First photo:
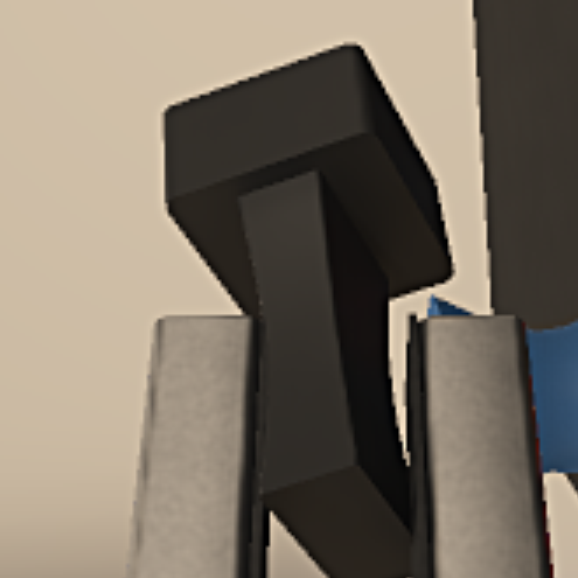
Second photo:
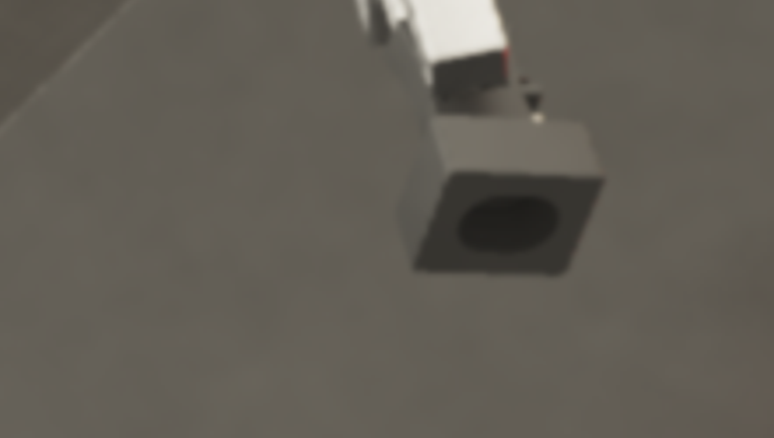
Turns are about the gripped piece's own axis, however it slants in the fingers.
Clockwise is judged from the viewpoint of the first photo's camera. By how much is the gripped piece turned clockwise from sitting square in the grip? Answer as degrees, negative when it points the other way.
-21
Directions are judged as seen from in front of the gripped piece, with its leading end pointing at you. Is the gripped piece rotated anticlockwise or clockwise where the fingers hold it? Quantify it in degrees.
Clockwise, 21°
